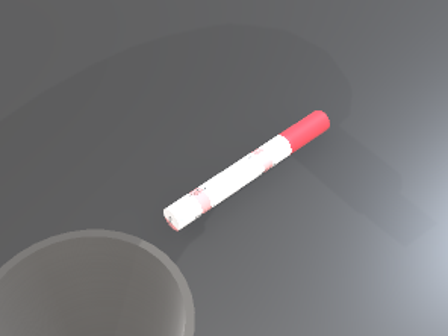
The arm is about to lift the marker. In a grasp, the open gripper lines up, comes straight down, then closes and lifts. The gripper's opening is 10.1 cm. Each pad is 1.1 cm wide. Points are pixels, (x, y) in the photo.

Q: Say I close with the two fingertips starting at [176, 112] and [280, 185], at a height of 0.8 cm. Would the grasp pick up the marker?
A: Yes
